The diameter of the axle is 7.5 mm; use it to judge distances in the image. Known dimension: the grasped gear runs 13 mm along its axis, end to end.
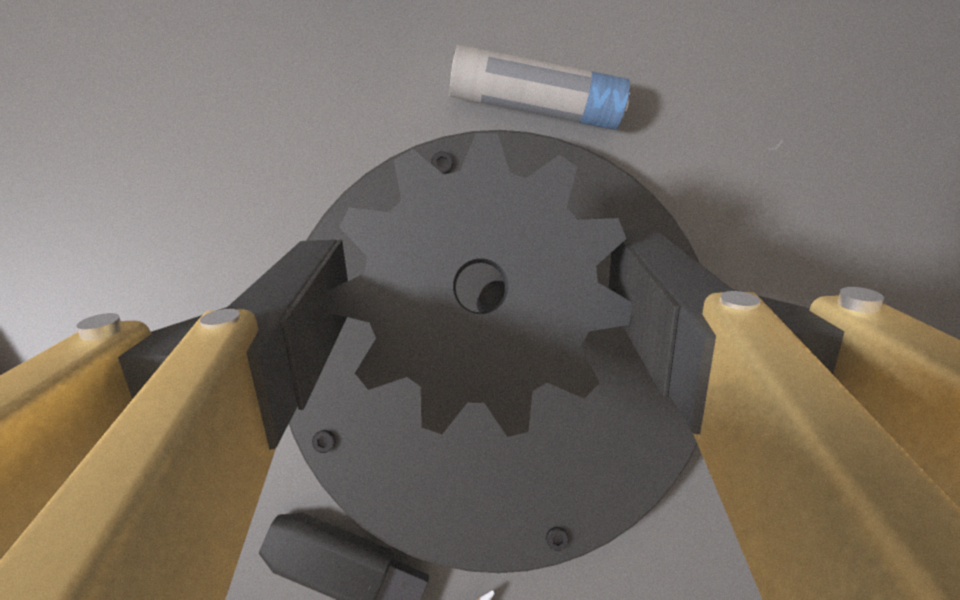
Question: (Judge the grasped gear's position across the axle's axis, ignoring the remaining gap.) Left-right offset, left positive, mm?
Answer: 3.5 mm
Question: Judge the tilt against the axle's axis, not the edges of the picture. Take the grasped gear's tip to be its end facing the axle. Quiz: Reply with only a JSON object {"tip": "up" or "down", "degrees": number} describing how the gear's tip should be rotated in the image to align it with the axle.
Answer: {"tip": "down", "degrees": 2}
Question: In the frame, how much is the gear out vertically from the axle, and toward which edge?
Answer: 2.1 mm, toward the top edge
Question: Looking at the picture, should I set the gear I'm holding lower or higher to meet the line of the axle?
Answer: lower
